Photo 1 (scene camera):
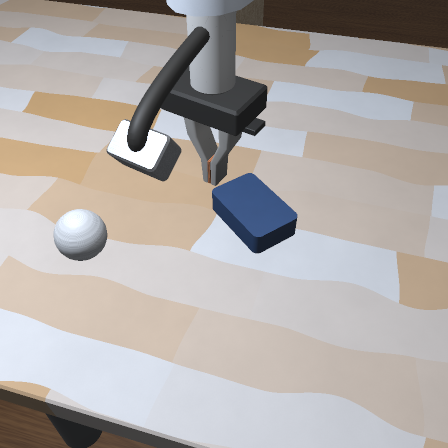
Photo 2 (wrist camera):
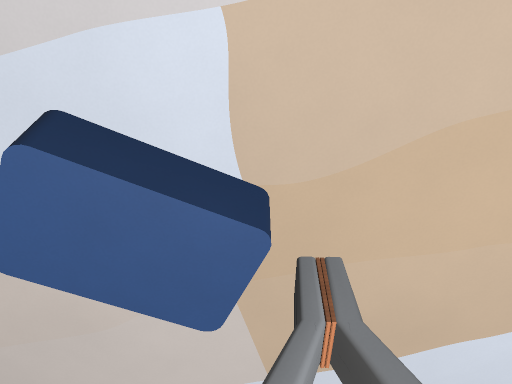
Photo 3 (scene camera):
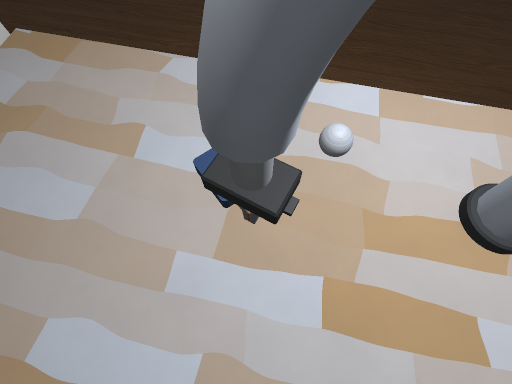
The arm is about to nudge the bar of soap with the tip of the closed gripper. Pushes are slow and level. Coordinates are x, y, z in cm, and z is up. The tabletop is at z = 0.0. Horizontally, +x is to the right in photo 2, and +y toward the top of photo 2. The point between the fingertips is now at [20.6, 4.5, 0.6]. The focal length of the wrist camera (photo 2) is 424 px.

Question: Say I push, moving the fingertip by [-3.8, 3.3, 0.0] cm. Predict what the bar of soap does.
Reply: It slides, and turns counterclockwise by about 25° (seen from above).
